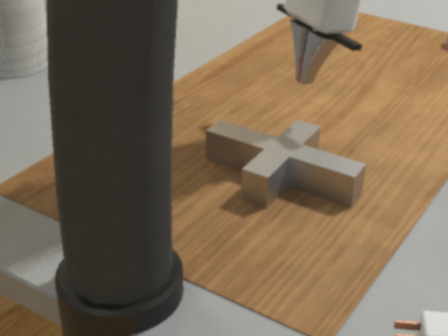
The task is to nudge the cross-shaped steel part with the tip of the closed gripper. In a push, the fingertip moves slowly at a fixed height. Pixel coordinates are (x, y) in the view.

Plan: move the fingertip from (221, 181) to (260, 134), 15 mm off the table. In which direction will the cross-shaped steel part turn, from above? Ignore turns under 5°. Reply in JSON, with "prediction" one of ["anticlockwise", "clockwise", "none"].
{"prediction": "clockwise"}
